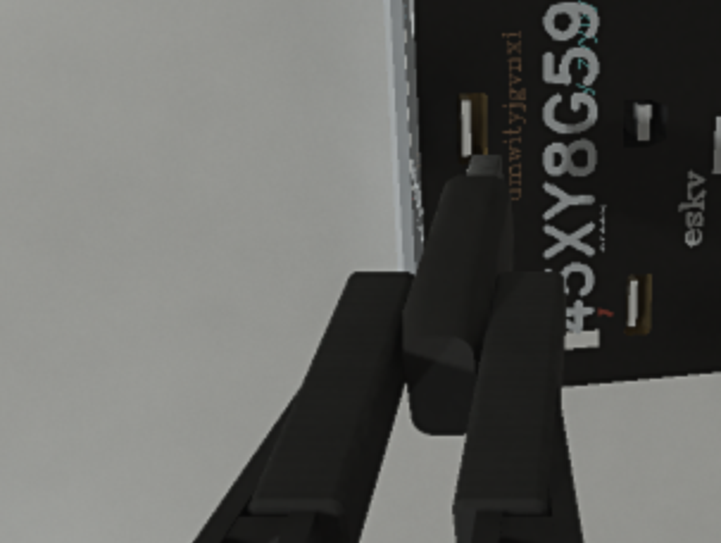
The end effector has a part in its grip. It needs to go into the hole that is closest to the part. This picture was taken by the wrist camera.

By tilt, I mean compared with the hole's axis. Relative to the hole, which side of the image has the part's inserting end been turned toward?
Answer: Right

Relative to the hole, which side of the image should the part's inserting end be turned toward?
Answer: Left

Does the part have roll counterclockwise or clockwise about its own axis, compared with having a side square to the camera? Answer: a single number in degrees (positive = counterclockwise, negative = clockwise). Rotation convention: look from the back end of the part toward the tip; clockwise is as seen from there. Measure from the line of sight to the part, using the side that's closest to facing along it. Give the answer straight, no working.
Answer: 15.4

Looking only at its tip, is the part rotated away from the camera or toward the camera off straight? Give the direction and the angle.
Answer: Toward the camera, 4.6°

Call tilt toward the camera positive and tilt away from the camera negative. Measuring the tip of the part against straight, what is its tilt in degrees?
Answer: +4.6°

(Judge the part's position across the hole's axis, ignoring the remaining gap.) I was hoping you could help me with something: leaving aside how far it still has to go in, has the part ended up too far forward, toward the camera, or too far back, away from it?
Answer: back
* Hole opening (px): (472, 129)
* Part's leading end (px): (489, 188)
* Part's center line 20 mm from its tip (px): (473, 254)
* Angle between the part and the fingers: 0.0°

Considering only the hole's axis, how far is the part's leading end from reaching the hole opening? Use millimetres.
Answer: Can't tell exactly when looking along the axis: probably 9 to 28 mm. A side view would help.
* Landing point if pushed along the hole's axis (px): (474, 154)
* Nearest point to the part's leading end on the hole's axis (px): (486, 160)
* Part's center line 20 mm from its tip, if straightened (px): (507, 231)
